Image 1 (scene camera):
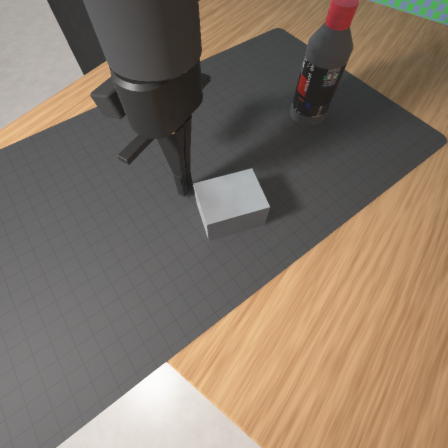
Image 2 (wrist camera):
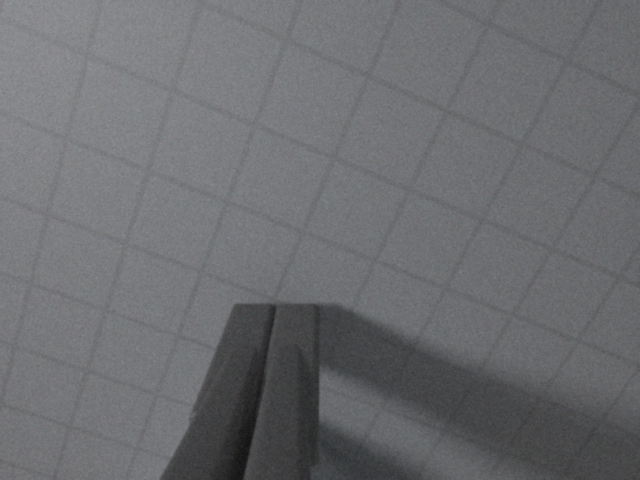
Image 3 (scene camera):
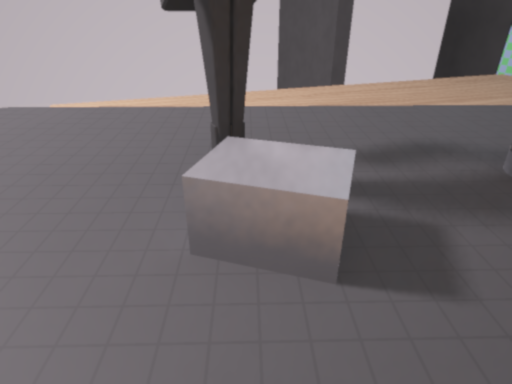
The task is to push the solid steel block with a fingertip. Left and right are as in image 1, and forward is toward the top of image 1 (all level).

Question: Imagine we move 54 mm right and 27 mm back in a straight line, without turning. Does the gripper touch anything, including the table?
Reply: Yes.
